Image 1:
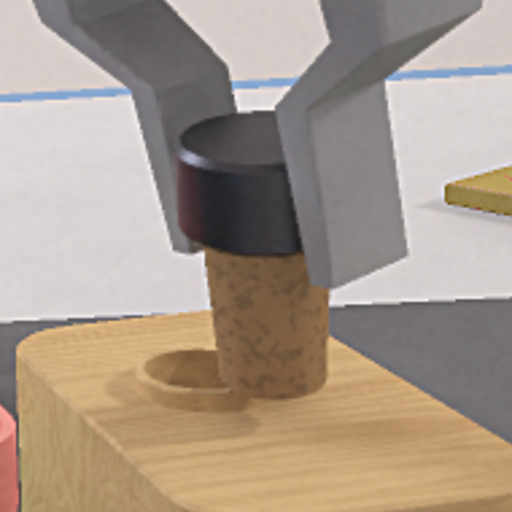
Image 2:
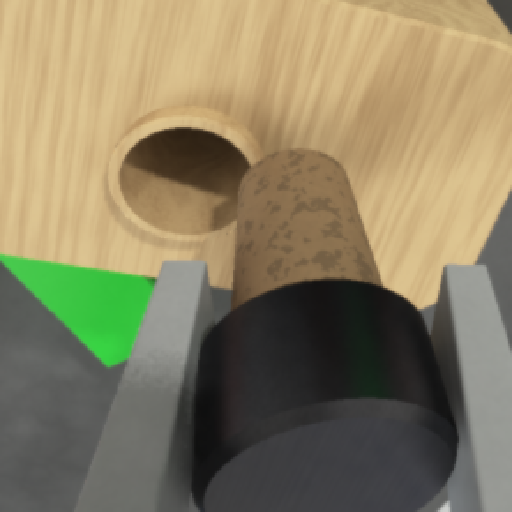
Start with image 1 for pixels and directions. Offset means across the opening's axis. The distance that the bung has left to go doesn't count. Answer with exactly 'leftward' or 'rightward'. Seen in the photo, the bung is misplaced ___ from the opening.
rightward
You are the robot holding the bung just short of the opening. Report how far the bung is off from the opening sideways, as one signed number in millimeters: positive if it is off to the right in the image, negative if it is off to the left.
+9.9 mm
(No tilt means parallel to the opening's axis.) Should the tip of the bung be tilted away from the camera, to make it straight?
No
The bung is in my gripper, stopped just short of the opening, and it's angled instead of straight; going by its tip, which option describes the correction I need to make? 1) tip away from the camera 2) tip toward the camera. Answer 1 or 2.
2
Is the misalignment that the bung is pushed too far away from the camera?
No
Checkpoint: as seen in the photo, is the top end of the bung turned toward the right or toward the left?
left
